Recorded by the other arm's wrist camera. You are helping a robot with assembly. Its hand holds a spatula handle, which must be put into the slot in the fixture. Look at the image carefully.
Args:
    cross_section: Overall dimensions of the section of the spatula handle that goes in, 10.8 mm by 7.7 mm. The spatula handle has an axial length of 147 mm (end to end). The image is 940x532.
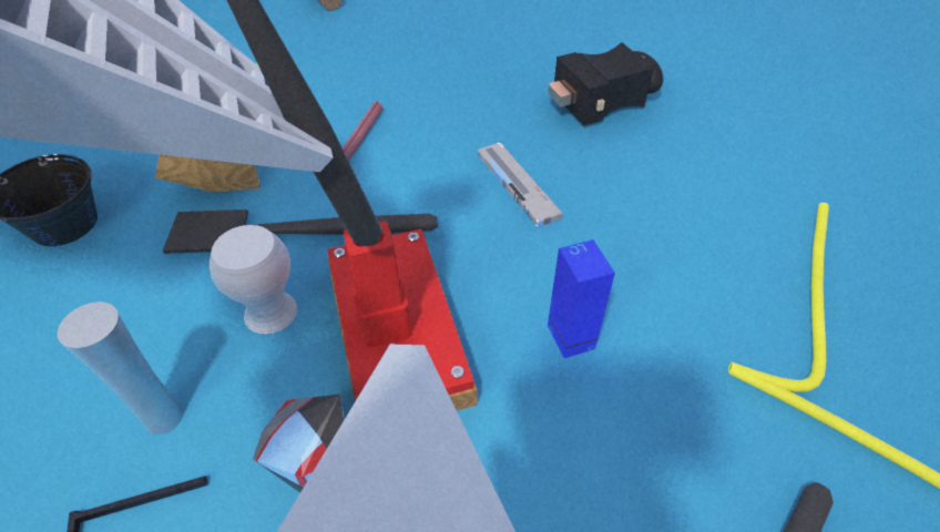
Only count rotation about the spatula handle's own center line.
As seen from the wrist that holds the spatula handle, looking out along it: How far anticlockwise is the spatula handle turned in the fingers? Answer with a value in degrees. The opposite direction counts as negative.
-8
